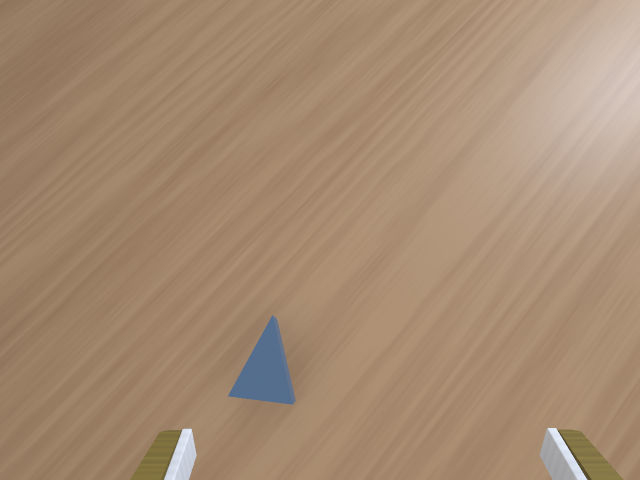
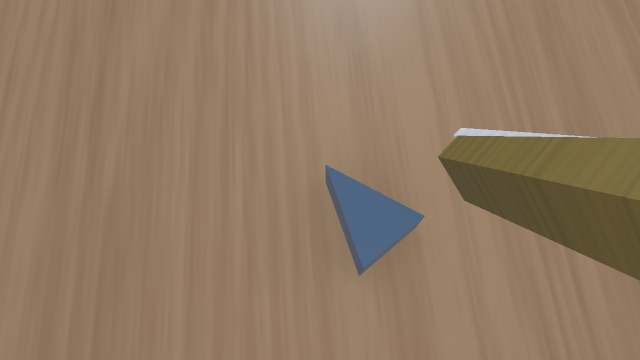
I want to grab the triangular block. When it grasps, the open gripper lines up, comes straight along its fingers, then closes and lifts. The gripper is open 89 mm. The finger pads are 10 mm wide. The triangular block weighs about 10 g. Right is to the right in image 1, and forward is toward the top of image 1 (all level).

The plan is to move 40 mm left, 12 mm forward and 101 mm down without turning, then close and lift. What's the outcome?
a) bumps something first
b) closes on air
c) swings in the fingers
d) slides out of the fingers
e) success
e

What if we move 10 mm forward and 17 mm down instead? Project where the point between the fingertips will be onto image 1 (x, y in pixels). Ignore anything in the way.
[361, 393]

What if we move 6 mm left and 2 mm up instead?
[345, 441]
